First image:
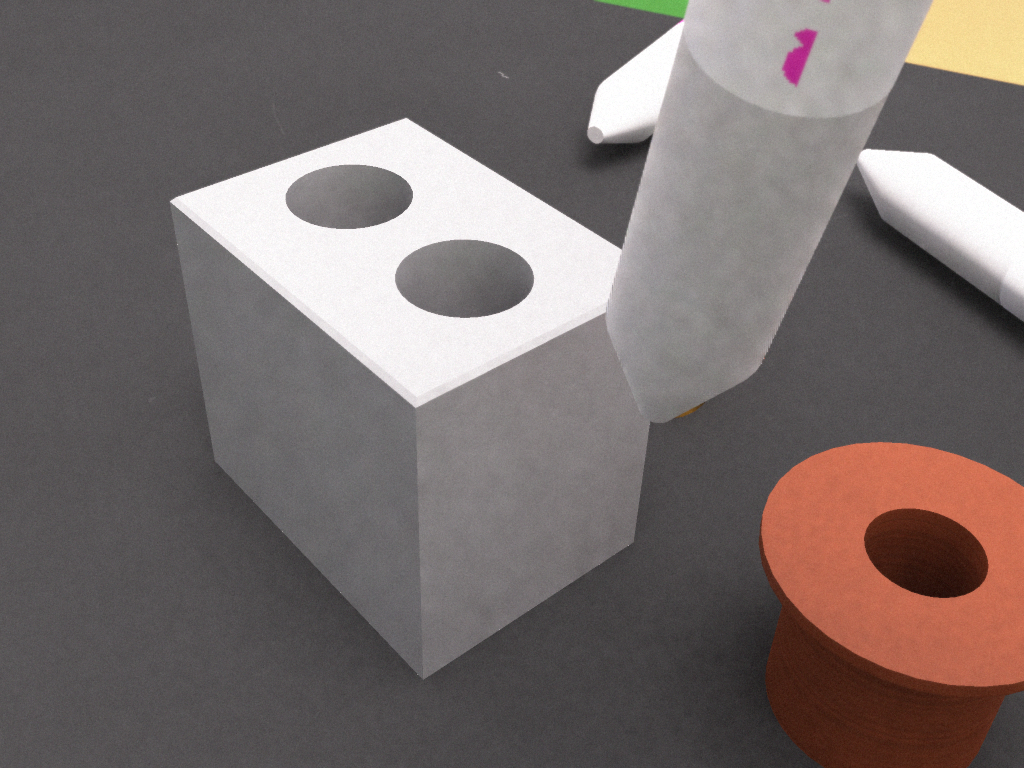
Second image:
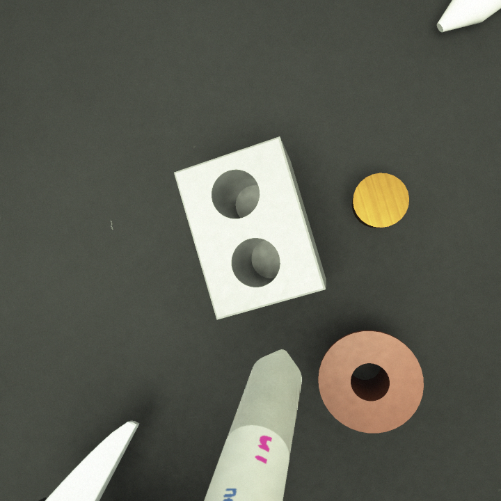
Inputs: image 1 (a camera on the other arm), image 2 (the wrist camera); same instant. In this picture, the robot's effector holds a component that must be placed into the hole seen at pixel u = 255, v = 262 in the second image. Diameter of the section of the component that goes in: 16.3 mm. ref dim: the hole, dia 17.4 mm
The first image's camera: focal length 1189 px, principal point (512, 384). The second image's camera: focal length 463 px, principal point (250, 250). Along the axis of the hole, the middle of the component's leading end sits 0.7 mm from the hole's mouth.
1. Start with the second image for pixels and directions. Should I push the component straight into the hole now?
No. Tilt the component's rear end 2° right and 16° up in the image, pivoting on its leading end. Move the component 9.5 mm left and 31.8 mm up in the image. Then guide it straight in.
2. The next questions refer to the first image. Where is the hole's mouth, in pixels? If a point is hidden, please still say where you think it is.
(464, 276)
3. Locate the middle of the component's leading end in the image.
(656, 407)
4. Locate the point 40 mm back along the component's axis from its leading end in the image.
(758, 131)
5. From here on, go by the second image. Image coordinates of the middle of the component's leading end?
(282, 354)
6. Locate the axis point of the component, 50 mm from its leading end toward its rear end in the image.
(255, 456)
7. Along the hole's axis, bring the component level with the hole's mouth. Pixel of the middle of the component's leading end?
(282, 354)
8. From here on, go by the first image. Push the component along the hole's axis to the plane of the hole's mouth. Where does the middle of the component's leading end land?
(656, 412)
